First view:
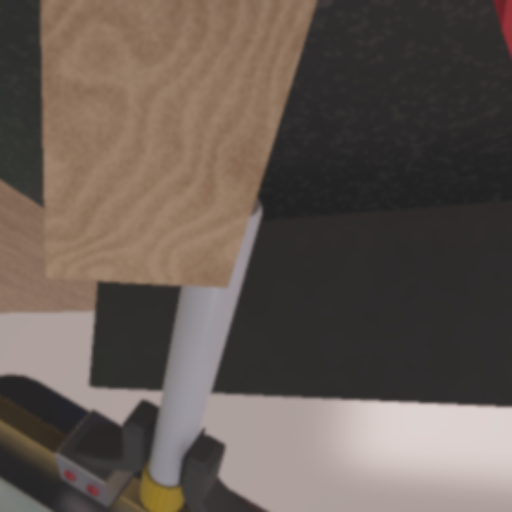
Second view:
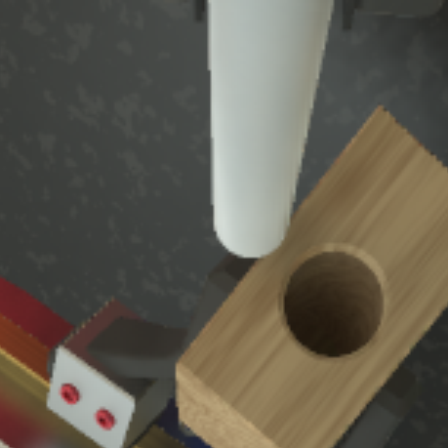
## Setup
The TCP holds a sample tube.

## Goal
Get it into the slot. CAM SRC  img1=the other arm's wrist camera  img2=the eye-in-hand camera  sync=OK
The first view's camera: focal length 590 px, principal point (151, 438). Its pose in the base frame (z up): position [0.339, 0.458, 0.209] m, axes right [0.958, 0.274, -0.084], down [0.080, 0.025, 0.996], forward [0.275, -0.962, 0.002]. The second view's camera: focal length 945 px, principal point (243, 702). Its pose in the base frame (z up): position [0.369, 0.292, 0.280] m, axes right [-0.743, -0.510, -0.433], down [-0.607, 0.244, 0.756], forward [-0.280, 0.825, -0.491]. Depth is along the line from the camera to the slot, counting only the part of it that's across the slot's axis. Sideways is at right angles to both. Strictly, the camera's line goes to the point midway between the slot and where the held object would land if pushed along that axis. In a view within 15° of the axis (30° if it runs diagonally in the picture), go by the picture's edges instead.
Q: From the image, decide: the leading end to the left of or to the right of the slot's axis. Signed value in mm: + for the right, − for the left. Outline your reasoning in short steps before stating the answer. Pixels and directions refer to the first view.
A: Leading end at (230, 200), slot at (132, 193)
Gap along the axis ≈ 0.3 mm
Pushed straight in, it lands at (231, 198)
Its miss has a component of 98.4 px to the right
Scale that way ≈ 6.88 px/mm
Offset = 98.4 / 6.88 = 14.3 mm
So: 14.3
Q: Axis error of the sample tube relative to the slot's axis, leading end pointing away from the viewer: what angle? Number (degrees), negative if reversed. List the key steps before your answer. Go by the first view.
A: Leading end at (230, 200)
50 mm back along its center line: (182, 409)
If it were straight, that would be at (175, 405)
The difference has a component of 2.7 px toward the viewer
At about 3.61 px/mm, that's 2.7 / 3.61 = 0.7 mm
Its back end leans asin(0.7 / 50) = 1° that way, so its leading end points away from the viewer
So: 1
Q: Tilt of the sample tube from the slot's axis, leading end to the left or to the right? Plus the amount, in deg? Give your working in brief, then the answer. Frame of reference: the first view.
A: Leading end at (230, 200)
50 mm back along its center line: (182, 409)
If it were straight, that would be at (175, 405)
The difference has a component of 7.6 px to the right
At about 4.6 px/mm, that's 7.6 / 4.6 = 1.7 mm
Its back end leans asin(1.7 / 50) = 2° that way, so its leading end points to the left
So: left, 2°
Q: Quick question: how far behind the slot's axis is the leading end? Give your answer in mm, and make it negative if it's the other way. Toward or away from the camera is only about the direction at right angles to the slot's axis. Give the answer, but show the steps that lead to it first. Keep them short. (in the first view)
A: The first view: leading end at (230, 200), slot at (132, 193)
The second view: leading end at (251, 220), slot at (334, 302)
Let g be the gap along the axis, d the offset away from the first view's camera, and s the offset to the right in the first view
s ≈ 14.3 mm
In the first view it looks -1.0 mm out along the axis: 0.84 g - 0.54 d + 0.05 s = -1.0
In the second view it looks 2.8 mm out along the axis: 0.29 g + 0.96 d - 0.06 s = 2.8
Solving: g = 0.3 mm, d = 3.7 mm
So: 3.7
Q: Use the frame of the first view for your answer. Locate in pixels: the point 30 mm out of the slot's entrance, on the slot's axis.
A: (115, 339)
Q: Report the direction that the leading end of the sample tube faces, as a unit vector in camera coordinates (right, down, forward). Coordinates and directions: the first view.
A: [0.10, -0.58, -0.81]
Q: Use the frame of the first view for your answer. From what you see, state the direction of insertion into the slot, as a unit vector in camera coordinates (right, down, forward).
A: [0.13, -0.56, -0.82]
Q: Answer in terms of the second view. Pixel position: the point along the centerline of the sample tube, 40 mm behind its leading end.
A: (265, 55)
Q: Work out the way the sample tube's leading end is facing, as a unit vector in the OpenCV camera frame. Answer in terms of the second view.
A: [-0.02, -0.15, 0.99]
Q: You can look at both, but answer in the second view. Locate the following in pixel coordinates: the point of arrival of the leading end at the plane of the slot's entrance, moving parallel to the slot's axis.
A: (251, 221)
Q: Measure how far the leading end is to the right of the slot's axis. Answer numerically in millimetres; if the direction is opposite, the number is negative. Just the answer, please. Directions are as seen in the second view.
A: -13.8
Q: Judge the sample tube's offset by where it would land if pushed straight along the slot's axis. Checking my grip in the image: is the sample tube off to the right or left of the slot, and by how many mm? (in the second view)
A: Left, 13.8 mm
